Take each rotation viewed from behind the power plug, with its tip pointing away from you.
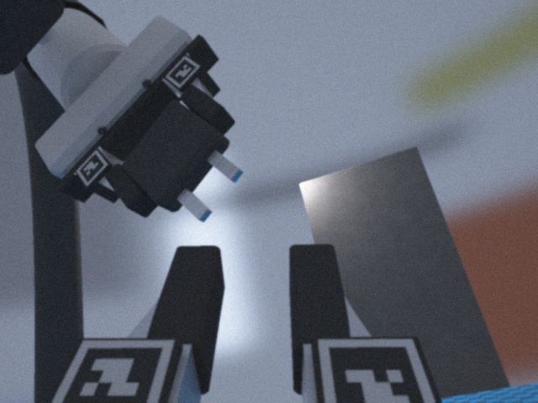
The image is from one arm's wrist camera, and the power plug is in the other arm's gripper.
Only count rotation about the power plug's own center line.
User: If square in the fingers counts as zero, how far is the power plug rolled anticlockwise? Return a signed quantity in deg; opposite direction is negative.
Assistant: -4
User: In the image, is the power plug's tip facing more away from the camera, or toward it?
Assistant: toward
